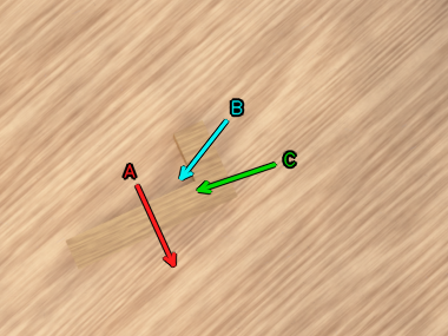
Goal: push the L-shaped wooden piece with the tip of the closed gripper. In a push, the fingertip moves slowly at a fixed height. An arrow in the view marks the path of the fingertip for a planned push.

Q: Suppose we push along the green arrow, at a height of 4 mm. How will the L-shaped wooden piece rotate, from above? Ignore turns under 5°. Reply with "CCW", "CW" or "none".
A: none
